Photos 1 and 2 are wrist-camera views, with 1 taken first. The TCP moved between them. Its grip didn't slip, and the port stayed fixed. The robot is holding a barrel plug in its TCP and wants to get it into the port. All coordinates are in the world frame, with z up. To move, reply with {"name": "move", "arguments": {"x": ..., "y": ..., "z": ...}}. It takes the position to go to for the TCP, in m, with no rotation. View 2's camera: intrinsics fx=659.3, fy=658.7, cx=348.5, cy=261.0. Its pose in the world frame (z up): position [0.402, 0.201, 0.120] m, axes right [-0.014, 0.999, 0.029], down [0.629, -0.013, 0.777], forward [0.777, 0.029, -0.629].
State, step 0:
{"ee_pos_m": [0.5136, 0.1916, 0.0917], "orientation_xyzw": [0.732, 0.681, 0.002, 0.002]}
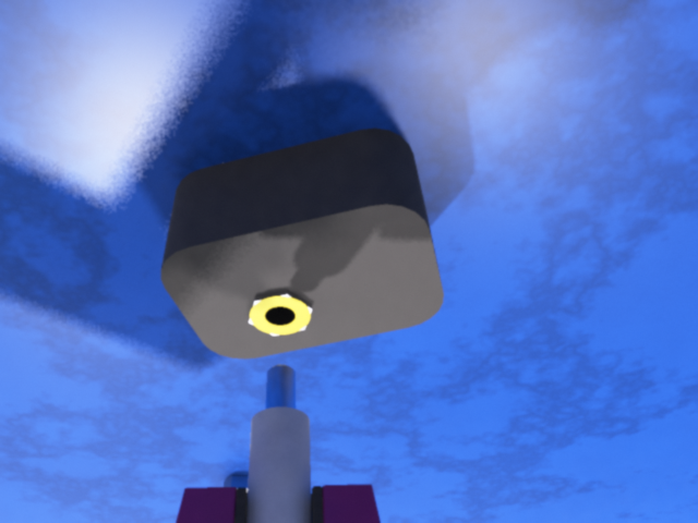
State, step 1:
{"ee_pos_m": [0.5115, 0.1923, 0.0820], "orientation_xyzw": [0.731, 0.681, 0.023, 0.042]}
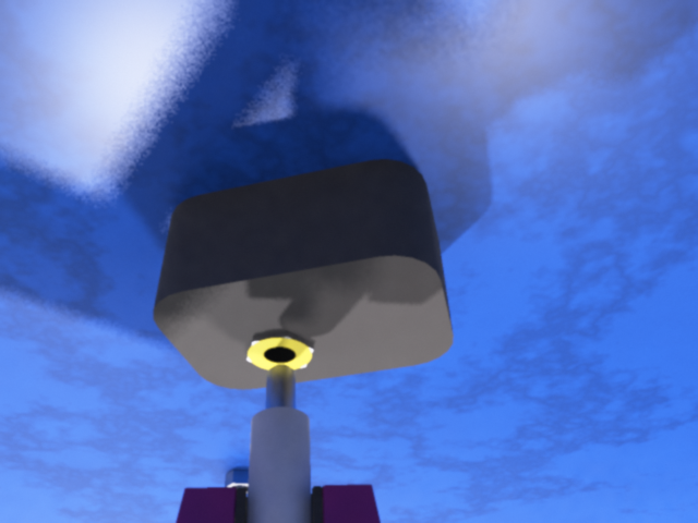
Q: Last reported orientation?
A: [0.731, 0.681, 0.023, 0.042]
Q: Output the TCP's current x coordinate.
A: 0.5115
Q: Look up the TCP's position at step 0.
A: [0.5136, 0.1916, 0.0917]
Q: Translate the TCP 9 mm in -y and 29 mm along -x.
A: {"name": "move", "arguments": {"x": 0.4825, "y": 0.1833, "z": 0.0820}}
